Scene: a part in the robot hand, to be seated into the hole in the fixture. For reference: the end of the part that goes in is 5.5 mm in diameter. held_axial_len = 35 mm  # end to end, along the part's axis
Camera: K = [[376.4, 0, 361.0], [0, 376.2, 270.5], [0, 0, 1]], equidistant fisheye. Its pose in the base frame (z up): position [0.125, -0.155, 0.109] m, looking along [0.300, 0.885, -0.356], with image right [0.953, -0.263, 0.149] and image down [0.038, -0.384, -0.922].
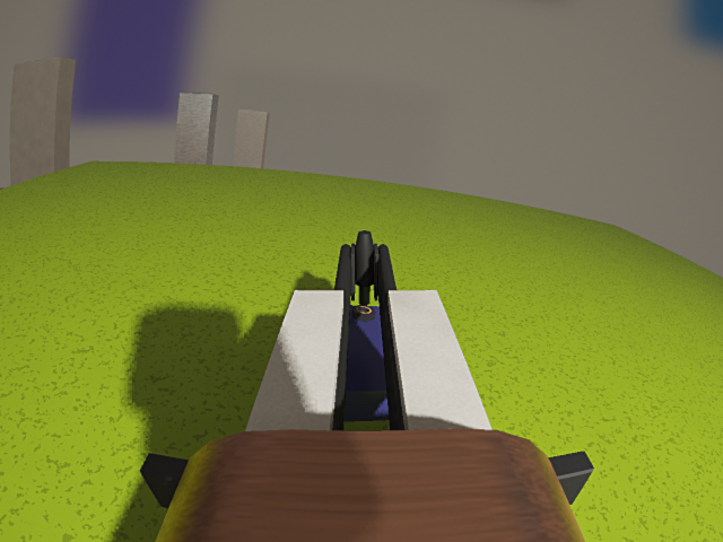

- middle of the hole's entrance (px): (363, 309)
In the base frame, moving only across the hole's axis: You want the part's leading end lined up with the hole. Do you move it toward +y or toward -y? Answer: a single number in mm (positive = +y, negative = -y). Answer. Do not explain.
14.5
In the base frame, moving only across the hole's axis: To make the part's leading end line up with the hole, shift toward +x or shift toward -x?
+x
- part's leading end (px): (364, 304)
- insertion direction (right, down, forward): [-0.15, 0.92, 0.36]
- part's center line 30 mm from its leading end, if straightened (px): (374, 244)
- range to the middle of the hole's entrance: 19.8 cm
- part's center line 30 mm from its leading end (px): (364, 243)
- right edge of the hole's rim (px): (369, 310)
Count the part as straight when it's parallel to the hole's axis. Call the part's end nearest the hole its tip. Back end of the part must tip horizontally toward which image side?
Right
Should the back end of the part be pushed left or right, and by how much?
Right, 8.4°
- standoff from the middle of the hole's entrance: 10.8 mm
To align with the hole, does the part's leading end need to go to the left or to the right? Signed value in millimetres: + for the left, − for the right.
-0.3
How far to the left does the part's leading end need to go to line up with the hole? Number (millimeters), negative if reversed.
-0.3
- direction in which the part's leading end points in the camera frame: [0.00, 0.93, 0.38]
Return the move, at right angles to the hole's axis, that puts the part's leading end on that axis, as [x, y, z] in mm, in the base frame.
[5.6, 14.5, 0.0]
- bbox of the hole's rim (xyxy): [358, 307, 369, 312]
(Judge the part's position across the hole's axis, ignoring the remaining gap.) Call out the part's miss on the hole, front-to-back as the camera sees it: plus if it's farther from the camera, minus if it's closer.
-15.5 mm
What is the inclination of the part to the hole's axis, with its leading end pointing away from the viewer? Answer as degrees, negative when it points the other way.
1.7
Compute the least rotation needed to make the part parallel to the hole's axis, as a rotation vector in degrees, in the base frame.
[1, 9, 0]
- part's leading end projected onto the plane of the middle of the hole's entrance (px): (360, 323)
